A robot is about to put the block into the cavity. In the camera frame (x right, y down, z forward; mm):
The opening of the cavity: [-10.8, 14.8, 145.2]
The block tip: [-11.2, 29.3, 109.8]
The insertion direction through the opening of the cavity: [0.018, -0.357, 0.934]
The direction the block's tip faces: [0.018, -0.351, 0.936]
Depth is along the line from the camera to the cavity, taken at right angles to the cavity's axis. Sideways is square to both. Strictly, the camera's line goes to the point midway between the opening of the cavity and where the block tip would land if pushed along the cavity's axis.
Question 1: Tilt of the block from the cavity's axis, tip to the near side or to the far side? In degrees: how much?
0°
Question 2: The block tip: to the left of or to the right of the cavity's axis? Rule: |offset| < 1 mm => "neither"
neither
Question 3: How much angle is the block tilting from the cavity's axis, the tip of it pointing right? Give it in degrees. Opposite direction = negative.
0
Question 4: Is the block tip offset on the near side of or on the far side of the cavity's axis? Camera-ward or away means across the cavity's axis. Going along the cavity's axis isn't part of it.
far side
